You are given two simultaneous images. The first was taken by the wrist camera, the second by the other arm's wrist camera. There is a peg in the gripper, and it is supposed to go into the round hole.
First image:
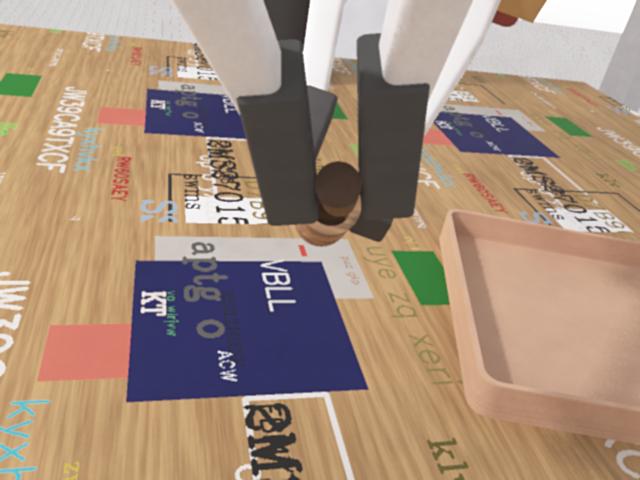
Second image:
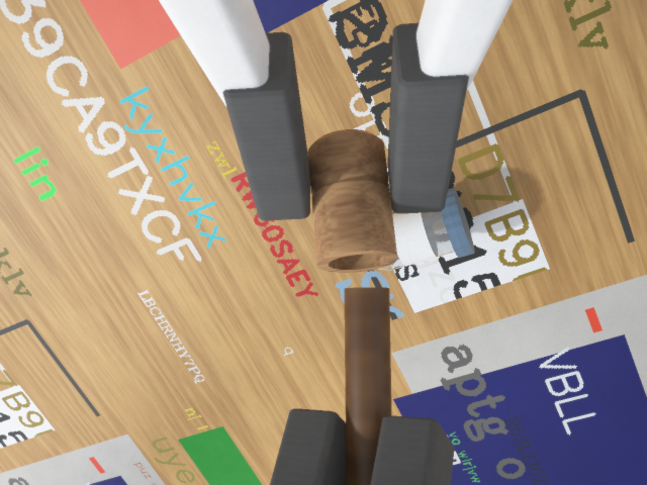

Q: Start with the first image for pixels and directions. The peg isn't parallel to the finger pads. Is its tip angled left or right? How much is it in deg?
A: 0 degrees
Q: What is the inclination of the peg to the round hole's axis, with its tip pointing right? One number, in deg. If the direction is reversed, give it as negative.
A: +8
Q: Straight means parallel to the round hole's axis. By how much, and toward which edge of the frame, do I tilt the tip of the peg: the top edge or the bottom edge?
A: 8° toward the bottom edge
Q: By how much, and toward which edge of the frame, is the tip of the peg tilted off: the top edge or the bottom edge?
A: 8° toward the top edge
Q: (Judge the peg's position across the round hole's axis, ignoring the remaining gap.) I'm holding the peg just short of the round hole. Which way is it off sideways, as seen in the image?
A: Right.
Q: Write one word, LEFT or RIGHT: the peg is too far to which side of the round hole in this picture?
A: RIGHT
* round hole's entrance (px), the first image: [330, 204]
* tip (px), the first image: [339, 199]
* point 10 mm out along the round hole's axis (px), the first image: [336, 195]
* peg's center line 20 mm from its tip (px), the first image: [338, 192]
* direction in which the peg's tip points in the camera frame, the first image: [0.04, 0.00, 1.00]
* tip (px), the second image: [366, 288]
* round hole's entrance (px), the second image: [357, 262]
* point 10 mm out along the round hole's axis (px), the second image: [362, 315]
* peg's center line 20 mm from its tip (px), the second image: [368, 401]
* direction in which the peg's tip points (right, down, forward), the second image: [-0.01, -0.99, 0.11]
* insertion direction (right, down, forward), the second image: [-0.08, -0.95, 0.29]
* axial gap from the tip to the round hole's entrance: 5.1 mm
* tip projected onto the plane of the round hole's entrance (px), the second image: [363, 260]
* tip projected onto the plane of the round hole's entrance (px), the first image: [336, 203]
